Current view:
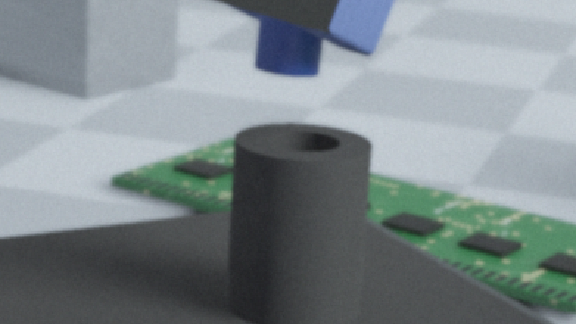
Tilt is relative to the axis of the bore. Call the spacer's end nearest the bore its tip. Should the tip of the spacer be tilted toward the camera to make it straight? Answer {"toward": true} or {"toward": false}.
{"toward": false}
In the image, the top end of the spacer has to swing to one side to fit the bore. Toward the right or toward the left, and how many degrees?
Toward the left, 3°
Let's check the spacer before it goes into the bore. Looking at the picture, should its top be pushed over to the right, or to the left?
Left
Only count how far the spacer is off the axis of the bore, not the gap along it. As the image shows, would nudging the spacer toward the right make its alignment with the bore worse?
No
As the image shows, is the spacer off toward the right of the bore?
No
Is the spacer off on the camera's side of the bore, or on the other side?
the other side
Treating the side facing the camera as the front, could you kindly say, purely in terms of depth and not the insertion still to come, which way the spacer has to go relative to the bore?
Toward the front
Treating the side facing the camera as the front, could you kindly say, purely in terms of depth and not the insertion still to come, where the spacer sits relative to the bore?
Behind it
